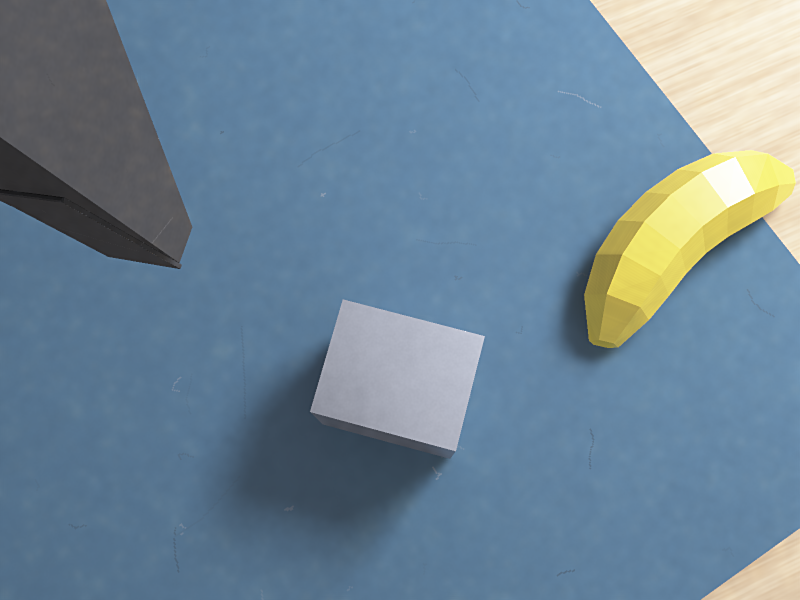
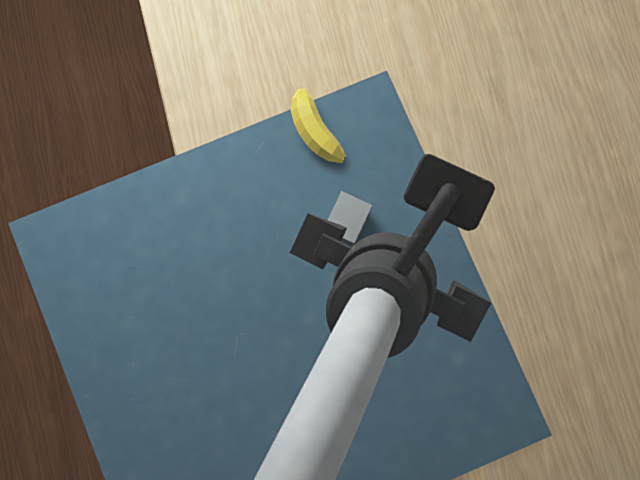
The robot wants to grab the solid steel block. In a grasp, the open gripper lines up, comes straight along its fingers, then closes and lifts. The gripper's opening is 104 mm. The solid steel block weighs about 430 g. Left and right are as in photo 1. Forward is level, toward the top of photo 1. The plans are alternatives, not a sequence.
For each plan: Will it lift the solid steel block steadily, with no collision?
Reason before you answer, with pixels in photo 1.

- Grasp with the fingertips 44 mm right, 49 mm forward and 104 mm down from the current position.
Open fingertips: [302, 554] and [410, 198]
Their height above the table: 47 mm
Way in: clear.
Between the pads: nothing. They close 7 mm short of it.
Answer: No.

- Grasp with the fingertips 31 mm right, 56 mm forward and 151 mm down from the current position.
Open fingertips: [280, 526] and [373, 228]
Their height above the table: 0 mm
Way in: a finger hits the table at [255, 519].
Answer: No.

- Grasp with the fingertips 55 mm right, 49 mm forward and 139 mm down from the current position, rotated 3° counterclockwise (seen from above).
Open fingertips: [360, 551] and [434, 233]
Their height above the table: 12 mm
Way in: clear.
The fingers overlap it by 32 mm from their tips.
Width at the pads: 34 mm
Once gripped, the pads press on it head-on.
Weight: about 430 g
Center of mass: [398, 382]
The pads can hold that.
Answer: Yes.

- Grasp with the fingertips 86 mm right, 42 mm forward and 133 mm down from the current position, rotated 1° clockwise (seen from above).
Open fingertips: [453, 573] and [545, 251]
Their height above the table: 17 mm
Way in: clear.
The fingers overlap it by 26 mm from their tips.
Width at the pads: 34 mm
Once gripped, the pads press on it head-on.
Weight: about 430 g
Center of mass: [398, 382]
The pads can hold that.
Answer: Yes.

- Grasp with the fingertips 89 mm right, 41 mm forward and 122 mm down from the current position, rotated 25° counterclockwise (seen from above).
Open fingertips: [483, 240] and [551, 588]
Their height above the table: 29 mm
Way in: clear.
The fingers overlap it by 13 mm from their tips.
They meet a corner or a slope.
That's too steep for friction to hold.
Answer: No.
